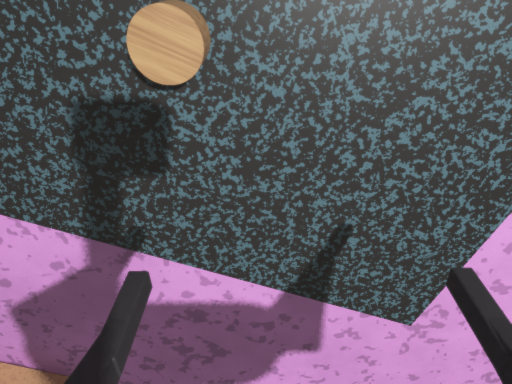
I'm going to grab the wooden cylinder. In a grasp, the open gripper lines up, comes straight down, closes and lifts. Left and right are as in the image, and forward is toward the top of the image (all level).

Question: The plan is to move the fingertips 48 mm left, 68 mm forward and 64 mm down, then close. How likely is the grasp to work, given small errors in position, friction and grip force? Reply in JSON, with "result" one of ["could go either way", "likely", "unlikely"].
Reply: {"result": "likely"}

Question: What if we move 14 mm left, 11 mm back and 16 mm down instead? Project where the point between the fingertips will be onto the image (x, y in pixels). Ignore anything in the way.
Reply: (256, 267)

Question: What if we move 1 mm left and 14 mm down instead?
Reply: (292, 251)
